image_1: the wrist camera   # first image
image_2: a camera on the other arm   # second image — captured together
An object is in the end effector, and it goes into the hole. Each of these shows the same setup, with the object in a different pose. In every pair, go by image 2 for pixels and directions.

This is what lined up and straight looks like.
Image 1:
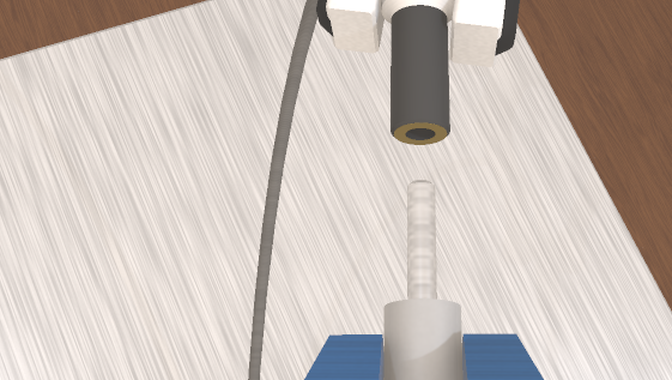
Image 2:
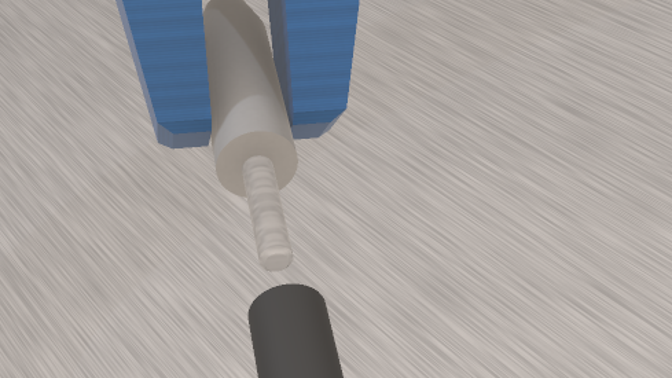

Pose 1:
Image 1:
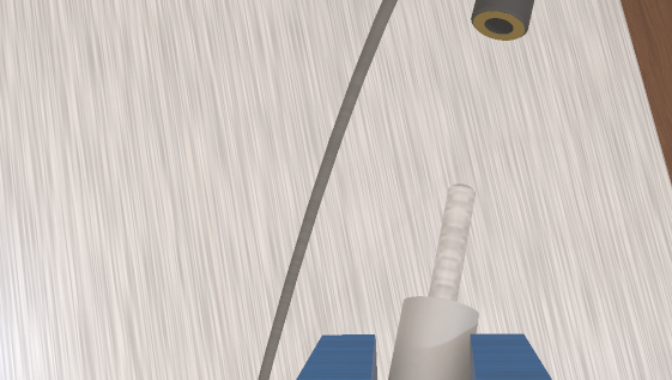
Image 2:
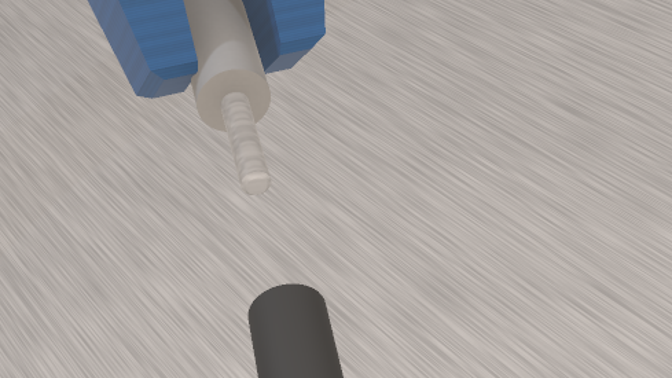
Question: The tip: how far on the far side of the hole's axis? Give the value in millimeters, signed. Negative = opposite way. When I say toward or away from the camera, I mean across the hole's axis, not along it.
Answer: 2.9
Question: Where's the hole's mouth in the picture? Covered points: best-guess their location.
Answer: (286, 309)
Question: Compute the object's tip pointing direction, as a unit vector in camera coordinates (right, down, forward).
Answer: [0.17, 0.76, -0.62]

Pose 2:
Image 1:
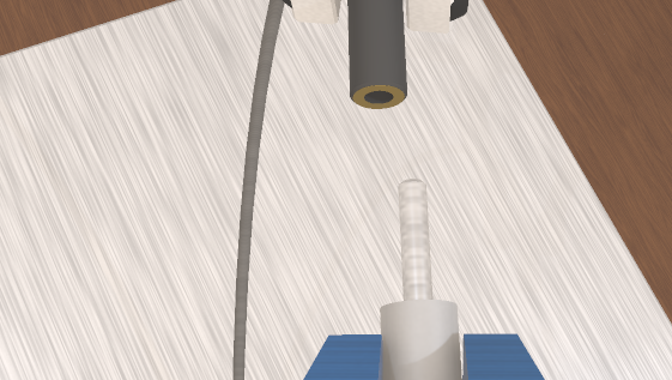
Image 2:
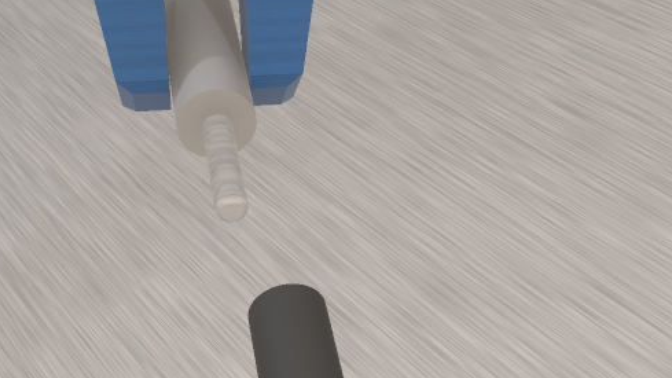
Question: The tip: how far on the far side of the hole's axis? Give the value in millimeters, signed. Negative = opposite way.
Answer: -2.7
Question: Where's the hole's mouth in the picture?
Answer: (286, 309)
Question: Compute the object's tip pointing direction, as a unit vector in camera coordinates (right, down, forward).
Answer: [0.12, 0.72, -0.68]

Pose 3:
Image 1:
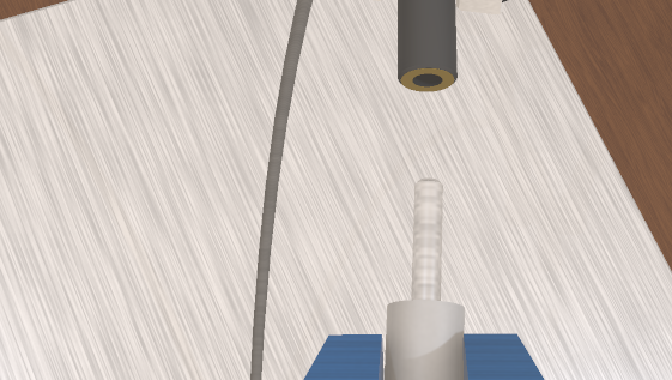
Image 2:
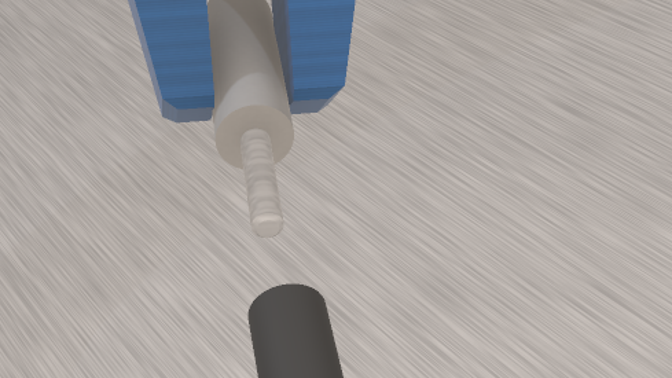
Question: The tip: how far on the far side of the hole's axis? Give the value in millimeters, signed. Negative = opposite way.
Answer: 1.3
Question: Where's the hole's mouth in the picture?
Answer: (286, 309)
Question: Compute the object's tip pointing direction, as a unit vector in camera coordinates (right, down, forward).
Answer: [0.08, 0.75, -0.66]

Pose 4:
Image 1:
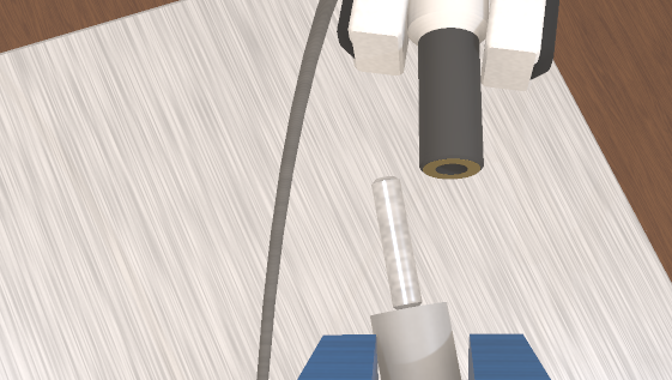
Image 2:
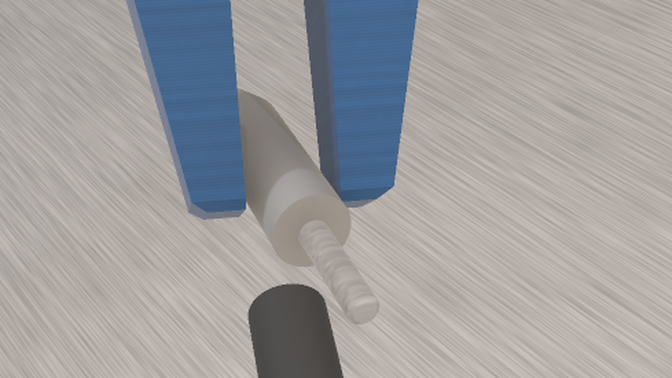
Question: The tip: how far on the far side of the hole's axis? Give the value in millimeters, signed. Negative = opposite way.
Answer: 4.0
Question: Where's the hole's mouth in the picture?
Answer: (286, 309)
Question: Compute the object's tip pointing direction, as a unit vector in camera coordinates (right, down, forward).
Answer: [0.29, 0.60, -0.75]

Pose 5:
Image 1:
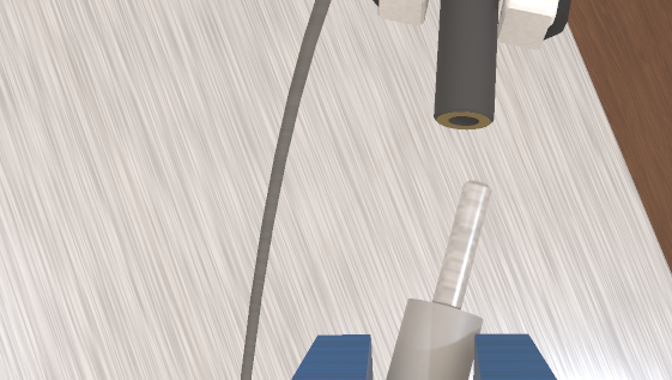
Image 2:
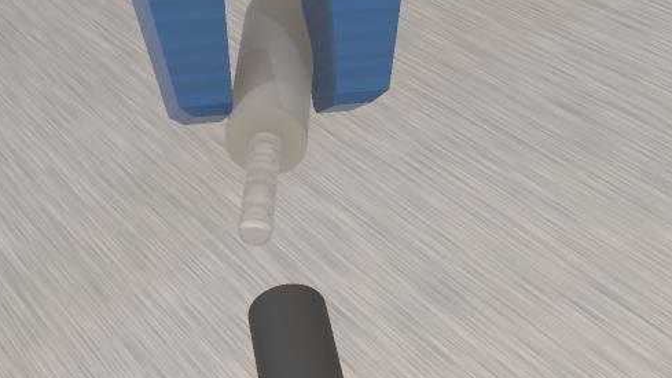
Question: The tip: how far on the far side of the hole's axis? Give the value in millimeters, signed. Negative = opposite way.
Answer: -2.7
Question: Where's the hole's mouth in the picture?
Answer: (286, 309)
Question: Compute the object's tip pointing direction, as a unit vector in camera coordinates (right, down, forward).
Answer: [-0.08, 0.74, -0.67]
